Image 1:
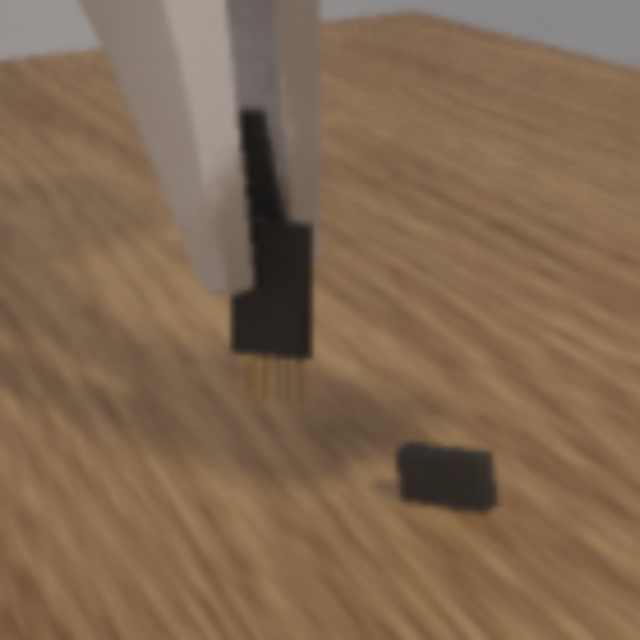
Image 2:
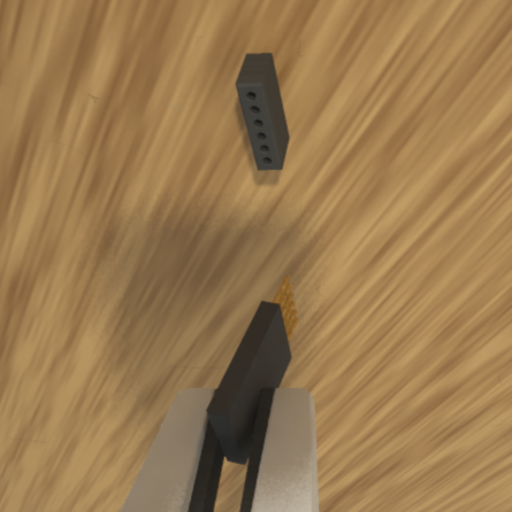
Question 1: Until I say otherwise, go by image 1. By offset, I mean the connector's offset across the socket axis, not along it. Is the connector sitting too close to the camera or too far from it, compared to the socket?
Too far
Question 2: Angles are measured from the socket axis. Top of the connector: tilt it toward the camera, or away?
Toward
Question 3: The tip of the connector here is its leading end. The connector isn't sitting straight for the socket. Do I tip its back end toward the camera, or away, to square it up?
Toward
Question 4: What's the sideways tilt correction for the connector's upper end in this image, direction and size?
Left, 8.0°
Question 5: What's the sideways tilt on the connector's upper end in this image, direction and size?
Right, 8.0°
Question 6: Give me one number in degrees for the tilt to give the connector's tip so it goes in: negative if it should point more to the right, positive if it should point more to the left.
-8.0°
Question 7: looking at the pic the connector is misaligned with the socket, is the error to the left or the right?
to the left
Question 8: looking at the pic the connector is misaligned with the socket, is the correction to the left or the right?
to the right
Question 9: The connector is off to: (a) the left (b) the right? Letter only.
a
